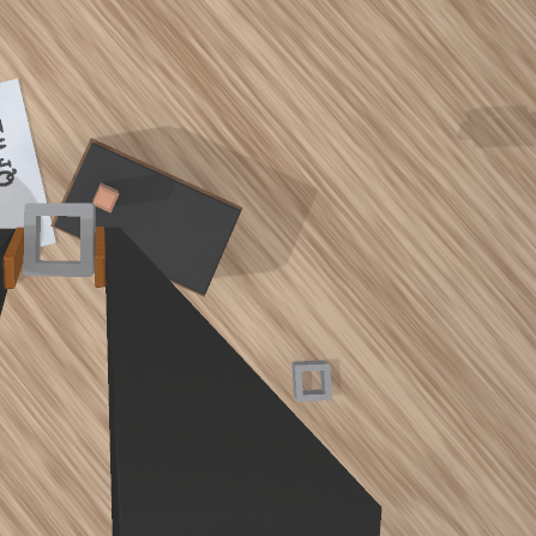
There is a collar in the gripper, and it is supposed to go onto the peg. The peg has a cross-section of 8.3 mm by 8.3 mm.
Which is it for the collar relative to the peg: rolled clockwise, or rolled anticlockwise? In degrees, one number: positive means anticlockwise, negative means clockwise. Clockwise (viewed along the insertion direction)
25
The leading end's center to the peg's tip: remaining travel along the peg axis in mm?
Unclear from nearly end-on: roughly 65 to 86 mm. A look from the side would help.
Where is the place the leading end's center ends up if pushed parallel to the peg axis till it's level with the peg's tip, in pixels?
(76, 200)
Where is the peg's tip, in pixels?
(105, 199)
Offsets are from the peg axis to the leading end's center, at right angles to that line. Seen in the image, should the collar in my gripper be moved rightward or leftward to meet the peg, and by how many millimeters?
Rightward, 11.9 mm
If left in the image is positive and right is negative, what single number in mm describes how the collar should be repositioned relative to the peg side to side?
-11.9 mm
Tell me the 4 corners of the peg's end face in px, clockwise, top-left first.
(102, 190), (115, 196), (109, 209), (96, 203)
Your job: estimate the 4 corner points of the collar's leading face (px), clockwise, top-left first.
(29, 202), (95, 202), (95, 274), (27, 272)
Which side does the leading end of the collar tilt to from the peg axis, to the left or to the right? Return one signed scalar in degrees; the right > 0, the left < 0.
9
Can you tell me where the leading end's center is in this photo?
(61, 237)
